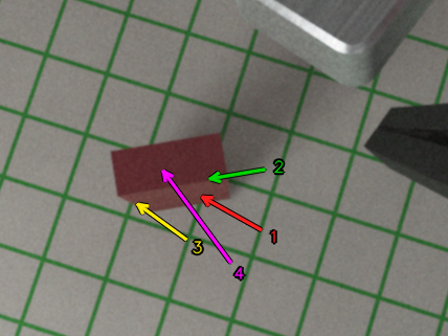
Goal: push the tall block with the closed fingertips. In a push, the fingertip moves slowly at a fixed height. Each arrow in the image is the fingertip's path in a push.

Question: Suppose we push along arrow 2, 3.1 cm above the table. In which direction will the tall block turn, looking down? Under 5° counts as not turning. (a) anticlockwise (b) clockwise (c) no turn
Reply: c

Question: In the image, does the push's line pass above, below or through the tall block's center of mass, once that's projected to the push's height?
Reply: Through it

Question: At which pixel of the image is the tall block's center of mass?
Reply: (179, 178)

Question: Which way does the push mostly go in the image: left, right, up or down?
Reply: left

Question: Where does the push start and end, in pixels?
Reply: From (264, 169) to (210, 178)
